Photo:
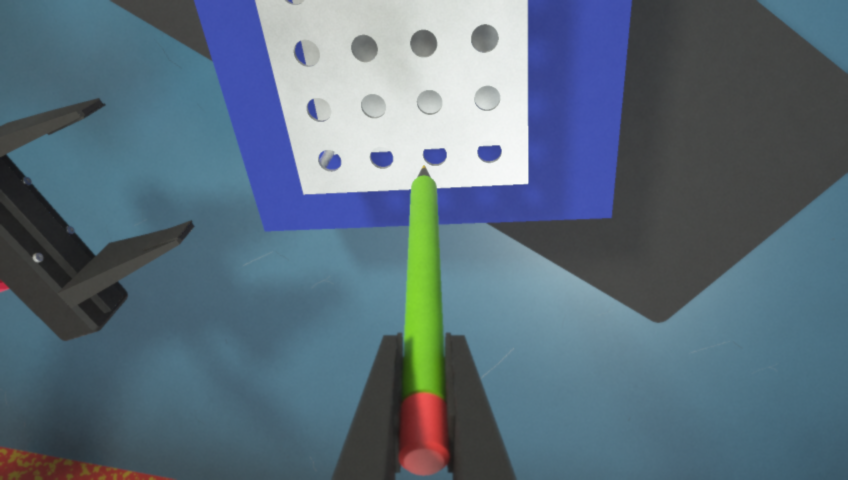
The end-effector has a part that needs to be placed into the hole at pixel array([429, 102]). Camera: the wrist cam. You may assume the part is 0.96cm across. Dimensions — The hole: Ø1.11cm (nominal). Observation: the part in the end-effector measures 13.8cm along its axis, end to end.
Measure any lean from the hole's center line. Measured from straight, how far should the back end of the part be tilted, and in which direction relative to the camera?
4°, away from the camera
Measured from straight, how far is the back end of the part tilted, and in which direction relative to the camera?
4°, toward the camera
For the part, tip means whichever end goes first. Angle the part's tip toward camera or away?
toward
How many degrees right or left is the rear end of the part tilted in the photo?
5° right.
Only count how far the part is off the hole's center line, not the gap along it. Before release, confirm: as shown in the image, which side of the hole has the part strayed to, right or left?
Right
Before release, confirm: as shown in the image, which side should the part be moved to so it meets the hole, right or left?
Left
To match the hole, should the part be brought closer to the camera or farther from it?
Closer
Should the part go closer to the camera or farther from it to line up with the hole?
Closer
